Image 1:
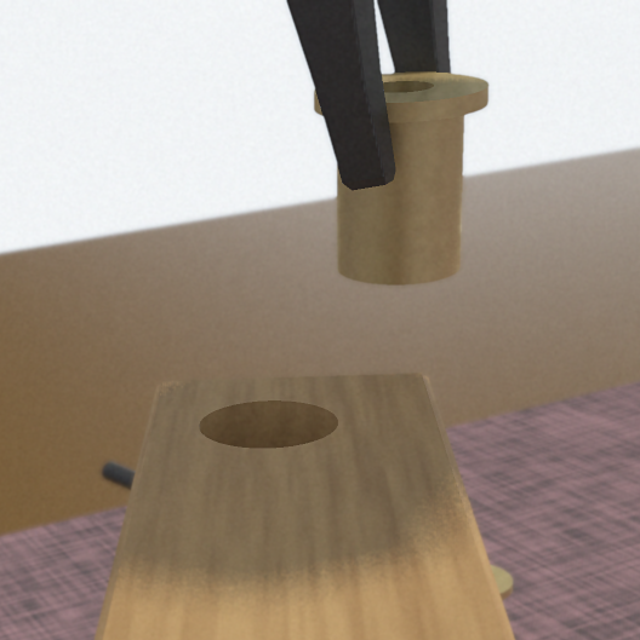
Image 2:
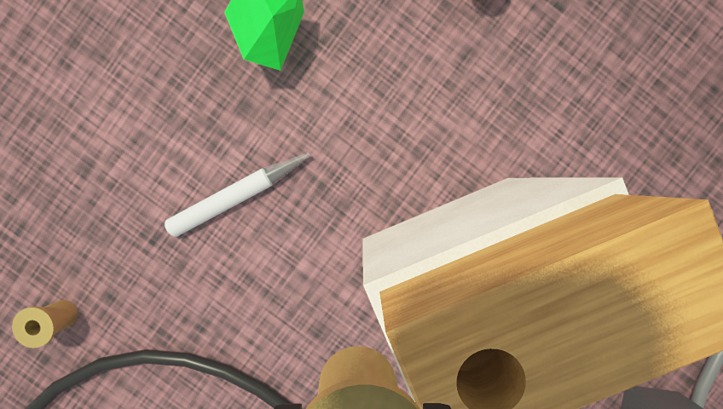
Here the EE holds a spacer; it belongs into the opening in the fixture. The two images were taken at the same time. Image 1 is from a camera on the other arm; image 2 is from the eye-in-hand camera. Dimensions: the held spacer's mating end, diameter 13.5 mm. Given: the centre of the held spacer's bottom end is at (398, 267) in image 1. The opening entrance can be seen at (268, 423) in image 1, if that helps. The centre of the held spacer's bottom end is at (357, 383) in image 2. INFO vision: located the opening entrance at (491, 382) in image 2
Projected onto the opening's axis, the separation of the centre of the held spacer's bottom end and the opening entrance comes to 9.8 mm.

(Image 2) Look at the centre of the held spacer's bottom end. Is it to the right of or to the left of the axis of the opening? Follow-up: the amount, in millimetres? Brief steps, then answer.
Leading end at (357, 383), opening at (491, 382)
Gap along the axis ≈ 9.8 mm
Pushed straight in, it lands at (358, 360)
Its miss has a component of 119.6 px to the left
Scale that way ≈ 5.01 px/mm
Offset = 119.6 / 5.01 = 23.9 mm
Answer: Left, 23.9 mm
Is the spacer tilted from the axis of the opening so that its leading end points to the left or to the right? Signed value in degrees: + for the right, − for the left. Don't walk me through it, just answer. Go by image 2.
-3
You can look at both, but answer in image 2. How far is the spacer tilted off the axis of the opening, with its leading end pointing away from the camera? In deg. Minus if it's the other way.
1
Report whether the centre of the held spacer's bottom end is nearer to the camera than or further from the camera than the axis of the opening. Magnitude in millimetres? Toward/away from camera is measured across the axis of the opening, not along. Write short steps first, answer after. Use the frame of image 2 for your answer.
Image 2: leading end at (357, 383), opening at (491, 382)
Image 1: leading end at (398, 267), opening at (268, 423)
Let g be the gap along the axis, d the offset away from image 2's camera, and s the offset to the right in image 2
s ≈ -23.9 mm
In image 2 it looks -10.7 mm out along the axis: 0.5 g + 0.84 d + 0.21 s = -10.7
In image 1 it looks 17.0 mm out along the axis: 0.94 g + 0.03 d - 0.34 s = 17.0
Solving: g = 9.8 mm, d = -12.6 mm
Answer: Nearer, 12.6 mm
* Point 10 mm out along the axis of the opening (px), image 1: (265, 327)
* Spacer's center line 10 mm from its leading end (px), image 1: (399, 178)
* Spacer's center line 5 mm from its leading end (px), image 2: (358, 397)
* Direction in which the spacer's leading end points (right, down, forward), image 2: [-0.04, -0.04, 1.00]
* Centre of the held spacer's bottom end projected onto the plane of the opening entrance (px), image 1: (397, 351)
